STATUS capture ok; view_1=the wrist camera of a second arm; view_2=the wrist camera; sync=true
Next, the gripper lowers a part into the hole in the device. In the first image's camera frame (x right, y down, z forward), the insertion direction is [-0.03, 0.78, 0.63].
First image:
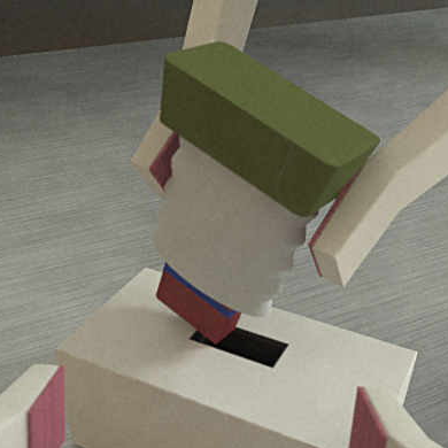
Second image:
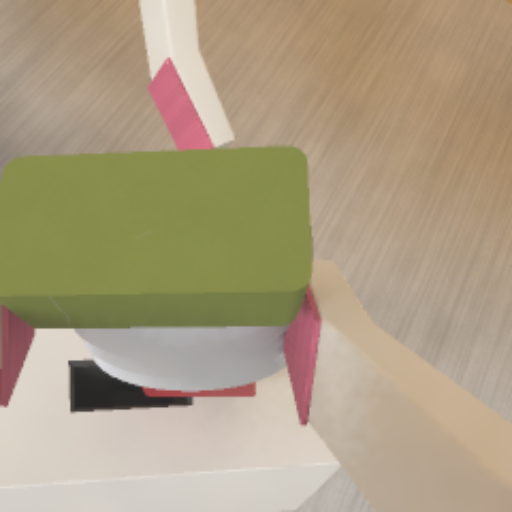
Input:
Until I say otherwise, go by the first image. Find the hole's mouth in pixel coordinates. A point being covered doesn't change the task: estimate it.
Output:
[238, 341]
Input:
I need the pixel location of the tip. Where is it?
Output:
[194, 314]
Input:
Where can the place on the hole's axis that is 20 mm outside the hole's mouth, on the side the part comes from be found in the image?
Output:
[241, 279]
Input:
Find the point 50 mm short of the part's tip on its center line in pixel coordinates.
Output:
[252, 156]
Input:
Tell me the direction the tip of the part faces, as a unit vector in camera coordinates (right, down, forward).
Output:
[-0.29, 0.67, 0.68]
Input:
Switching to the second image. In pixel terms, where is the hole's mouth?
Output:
[130, 383]
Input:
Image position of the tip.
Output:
[202, 377]
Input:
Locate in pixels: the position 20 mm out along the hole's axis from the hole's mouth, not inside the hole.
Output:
[141, 340]
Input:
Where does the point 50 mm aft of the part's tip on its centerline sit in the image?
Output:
[162, 264]
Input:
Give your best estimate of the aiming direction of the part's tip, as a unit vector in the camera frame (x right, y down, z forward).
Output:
[0.13, 0.53, 0.84]
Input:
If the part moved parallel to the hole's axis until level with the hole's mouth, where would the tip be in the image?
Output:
[199, 383]
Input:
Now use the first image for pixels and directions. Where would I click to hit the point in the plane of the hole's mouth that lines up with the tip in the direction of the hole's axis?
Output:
[194, 324]
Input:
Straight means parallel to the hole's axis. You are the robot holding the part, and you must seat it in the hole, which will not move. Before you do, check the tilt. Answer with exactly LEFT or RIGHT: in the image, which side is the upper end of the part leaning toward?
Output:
RIGHT
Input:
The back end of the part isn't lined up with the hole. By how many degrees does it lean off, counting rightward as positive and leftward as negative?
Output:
+15.4°
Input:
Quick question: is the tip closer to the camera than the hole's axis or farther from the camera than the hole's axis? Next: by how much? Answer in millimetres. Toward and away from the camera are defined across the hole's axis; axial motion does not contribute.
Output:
Farther, 7.1 mm
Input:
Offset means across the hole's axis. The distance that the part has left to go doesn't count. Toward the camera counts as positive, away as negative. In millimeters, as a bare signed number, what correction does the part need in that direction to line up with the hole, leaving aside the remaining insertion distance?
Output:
7.1
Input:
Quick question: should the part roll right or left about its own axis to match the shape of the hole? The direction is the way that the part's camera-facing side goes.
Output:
Right
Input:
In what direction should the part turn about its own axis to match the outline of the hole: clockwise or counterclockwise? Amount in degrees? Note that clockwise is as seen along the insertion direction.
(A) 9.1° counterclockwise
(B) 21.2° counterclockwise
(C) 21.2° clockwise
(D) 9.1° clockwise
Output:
A
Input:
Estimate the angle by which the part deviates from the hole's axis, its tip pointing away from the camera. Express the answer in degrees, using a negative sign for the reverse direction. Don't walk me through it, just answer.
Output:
6.6
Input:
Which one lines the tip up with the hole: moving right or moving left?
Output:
Right
